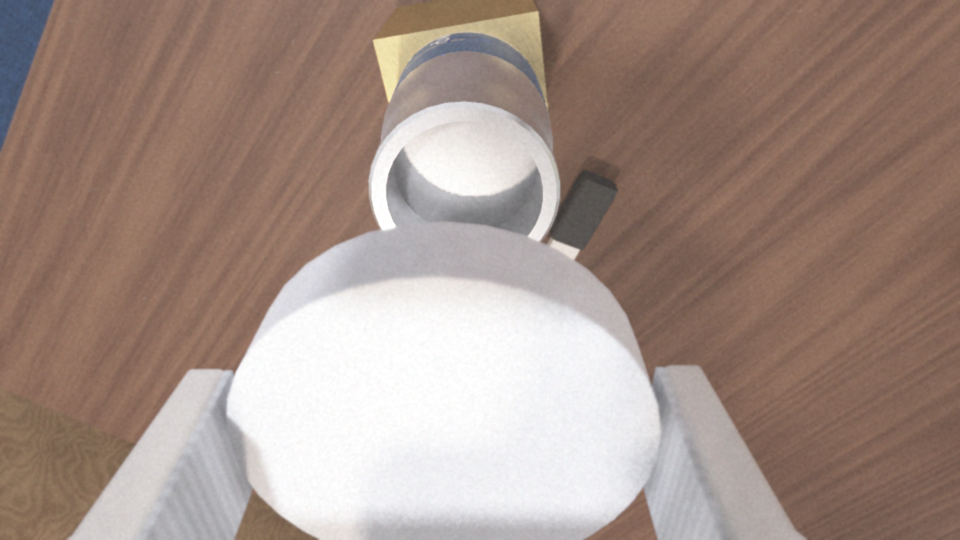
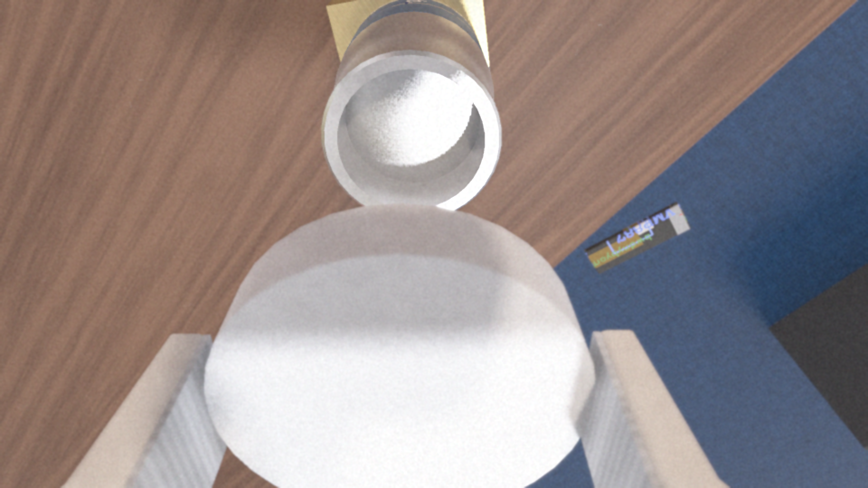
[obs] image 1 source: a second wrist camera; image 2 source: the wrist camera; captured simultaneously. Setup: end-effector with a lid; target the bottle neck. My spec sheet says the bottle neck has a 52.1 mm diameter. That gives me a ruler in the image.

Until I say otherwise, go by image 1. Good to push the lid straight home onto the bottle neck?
Not yet. Shift the lid 1 mm right and 6 mm away from the camera. Then push it straight on.
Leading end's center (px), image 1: (449, 385)
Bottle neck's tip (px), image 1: (464, 198)
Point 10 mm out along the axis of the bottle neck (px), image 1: (463, 215)
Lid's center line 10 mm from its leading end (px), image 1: (445, 436)
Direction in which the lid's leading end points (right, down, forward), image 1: [0.01, -0.55, 0.83]
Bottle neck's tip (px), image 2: (411, 144)
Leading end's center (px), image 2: (404, 350)
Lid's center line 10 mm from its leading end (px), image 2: (403, 396)
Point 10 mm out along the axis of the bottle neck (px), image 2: (410, 159)
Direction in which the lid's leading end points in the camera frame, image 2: [-0.02, -0.55, 0.83]
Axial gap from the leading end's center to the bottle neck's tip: 76 mm
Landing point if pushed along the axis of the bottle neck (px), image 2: (414, 163)
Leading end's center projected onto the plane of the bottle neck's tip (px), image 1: (462, 178)
